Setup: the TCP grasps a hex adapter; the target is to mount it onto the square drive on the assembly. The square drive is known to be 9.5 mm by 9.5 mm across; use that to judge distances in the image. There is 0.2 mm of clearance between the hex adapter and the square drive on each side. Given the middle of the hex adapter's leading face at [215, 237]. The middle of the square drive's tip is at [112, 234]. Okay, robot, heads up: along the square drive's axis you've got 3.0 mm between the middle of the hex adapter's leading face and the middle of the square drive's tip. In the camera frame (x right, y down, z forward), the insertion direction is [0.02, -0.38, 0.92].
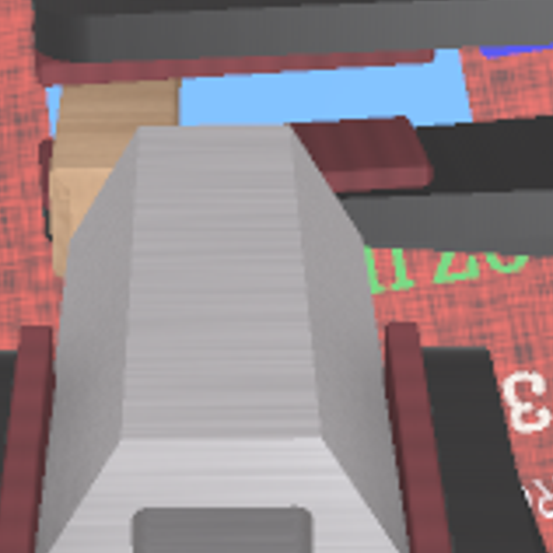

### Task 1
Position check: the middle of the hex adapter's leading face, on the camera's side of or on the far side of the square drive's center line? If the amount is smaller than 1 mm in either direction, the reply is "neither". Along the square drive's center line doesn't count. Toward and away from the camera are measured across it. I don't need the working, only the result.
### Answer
camera's side
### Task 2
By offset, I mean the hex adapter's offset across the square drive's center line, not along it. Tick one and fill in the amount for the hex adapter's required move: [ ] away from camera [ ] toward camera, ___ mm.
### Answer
Away from camera, 1.8 mm
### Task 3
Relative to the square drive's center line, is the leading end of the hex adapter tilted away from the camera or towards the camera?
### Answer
away
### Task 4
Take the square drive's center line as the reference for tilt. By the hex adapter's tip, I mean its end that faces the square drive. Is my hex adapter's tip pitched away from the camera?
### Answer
Yes.
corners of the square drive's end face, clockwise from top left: [58, 189], [163, 188], [165, 278], [62, 279]
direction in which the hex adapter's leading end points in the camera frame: [0.01, -0.35, 0.94]
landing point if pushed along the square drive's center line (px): [215, 216]
